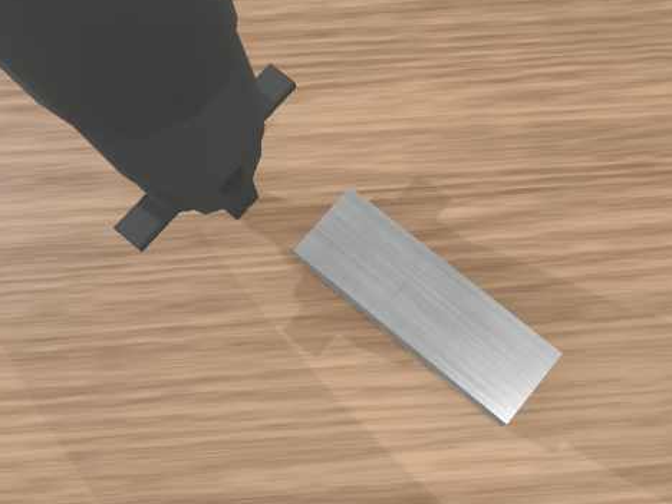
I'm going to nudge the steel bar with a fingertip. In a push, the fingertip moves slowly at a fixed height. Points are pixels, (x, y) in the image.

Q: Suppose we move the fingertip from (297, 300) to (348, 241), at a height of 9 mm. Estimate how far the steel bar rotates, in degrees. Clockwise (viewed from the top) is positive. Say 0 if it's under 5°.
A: 21
